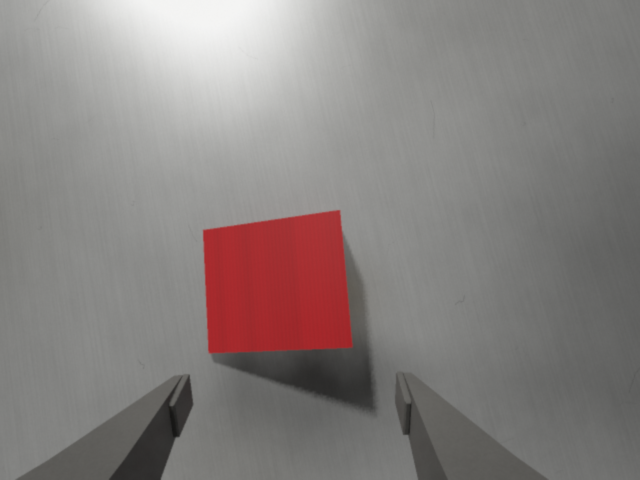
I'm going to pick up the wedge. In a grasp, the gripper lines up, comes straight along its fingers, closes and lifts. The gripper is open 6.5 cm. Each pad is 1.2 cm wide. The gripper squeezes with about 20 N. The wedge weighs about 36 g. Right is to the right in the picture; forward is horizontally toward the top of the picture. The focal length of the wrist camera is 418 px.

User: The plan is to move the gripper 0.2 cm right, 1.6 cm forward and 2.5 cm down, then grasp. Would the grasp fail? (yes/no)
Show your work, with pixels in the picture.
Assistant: Open fingertips: (219, 332) and (389, 330)
Their height above the table: 1.9 cm
Way in: clear.
The fingers overlap it by 0.5 cm from their tips.
They meet a corner or a slope.
That's too steep for friction to hold.
Answer: yes
